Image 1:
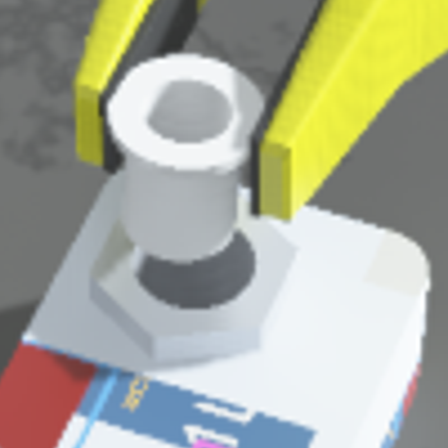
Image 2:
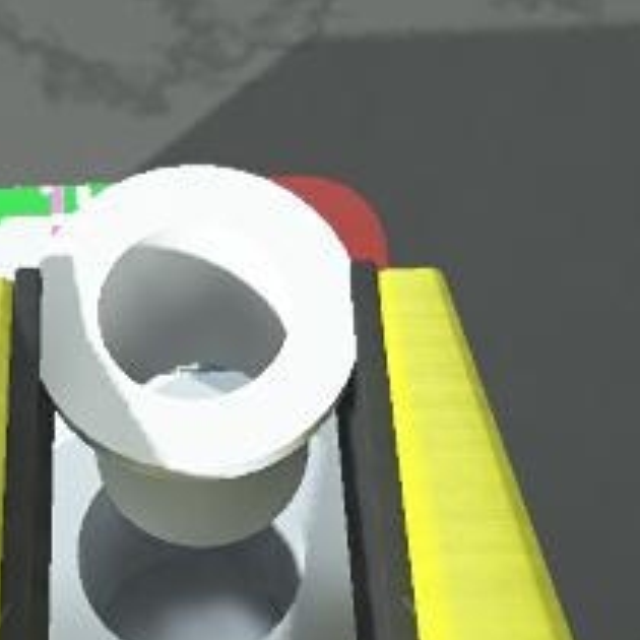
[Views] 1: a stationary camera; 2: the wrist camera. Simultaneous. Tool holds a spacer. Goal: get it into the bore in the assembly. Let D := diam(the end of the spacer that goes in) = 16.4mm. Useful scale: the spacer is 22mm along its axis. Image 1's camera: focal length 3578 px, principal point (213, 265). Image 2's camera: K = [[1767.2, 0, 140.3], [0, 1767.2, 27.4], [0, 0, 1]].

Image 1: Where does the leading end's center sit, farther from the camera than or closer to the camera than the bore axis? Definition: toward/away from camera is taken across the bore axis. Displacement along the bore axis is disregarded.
Closer

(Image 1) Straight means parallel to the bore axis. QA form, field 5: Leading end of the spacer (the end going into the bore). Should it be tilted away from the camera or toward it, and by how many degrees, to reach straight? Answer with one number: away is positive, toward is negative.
2°
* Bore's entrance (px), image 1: (194, 261)
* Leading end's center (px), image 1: (179, 219)
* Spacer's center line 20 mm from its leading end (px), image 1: (186, 122)
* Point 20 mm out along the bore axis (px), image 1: (196, 172)
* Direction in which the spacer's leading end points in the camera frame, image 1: [-0.06, 0.67, 0.74]
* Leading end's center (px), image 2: (201, 441)
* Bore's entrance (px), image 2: (190, 550)
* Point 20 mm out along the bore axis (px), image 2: (186, 440)
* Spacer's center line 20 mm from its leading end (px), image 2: (194, 324)
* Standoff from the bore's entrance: 12.7 mm
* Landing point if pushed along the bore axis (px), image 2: (203, 509)
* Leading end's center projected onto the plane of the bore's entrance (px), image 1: (178, 275)

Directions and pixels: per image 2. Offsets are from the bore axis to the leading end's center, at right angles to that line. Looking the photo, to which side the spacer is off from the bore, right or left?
Right

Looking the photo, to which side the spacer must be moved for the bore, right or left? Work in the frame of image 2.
Left
